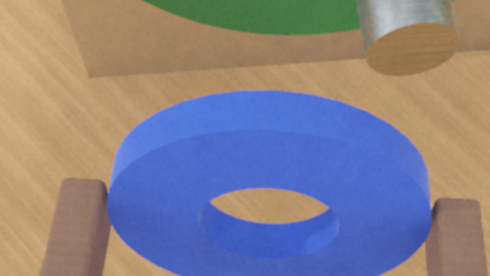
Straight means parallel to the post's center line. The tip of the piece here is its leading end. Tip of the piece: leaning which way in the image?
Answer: Right
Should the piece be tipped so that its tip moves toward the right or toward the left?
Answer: Its tip should move toward the left.
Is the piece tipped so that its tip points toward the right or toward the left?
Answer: Its tip points toward the right.
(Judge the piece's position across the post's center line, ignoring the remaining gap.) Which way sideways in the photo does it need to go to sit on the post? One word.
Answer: right
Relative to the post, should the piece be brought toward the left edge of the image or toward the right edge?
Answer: It should be brought toward the right edge.
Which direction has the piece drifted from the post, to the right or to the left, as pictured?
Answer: It has drifted to the left.
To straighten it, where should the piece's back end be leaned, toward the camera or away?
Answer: It should be leaned away from the camera.
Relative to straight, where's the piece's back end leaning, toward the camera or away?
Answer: It's leaning toward the camera.
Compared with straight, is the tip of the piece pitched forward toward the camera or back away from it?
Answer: The tip is pitched back away from the camera.
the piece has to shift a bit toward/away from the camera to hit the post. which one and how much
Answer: toward, 1 mm
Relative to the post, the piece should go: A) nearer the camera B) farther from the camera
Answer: A
